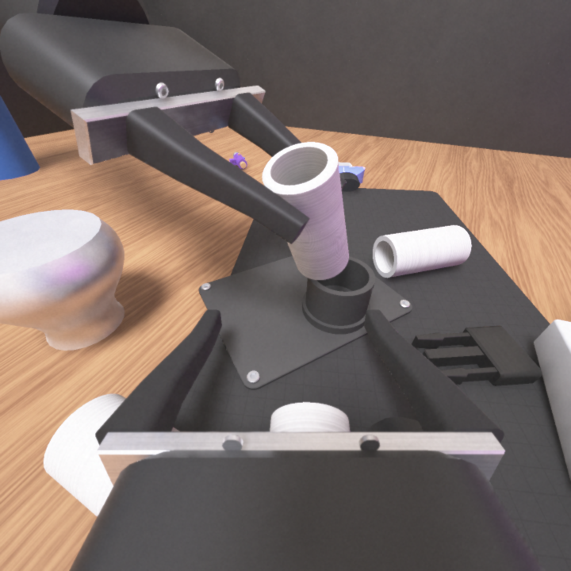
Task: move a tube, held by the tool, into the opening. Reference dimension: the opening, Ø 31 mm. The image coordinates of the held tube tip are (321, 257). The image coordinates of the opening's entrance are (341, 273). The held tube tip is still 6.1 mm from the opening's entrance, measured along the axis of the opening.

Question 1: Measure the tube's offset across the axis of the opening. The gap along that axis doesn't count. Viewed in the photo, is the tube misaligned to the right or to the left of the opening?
Left
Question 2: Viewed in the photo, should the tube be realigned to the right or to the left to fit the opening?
Right
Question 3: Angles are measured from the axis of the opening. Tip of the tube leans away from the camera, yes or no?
Yes
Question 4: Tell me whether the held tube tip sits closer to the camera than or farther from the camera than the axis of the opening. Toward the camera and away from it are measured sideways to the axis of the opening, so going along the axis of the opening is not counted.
farther
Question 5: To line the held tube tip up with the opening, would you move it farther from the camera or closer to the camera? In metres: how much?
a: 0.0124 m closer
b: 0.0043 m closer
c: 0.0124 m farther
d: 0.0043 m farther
b
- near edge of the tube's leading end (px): (320, 280)
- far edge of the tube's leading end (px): (323, 237)
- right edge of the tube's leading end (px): (348, 257)
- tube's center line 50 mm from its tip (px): (303, 186)
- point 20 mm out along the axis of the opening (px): (346, 242)
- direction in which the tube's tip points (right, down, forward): [0.26, 0.51, 0.82]
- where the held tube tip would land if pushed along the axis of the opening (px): (320, 266)
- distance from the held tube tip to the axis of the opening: 0.0126 m
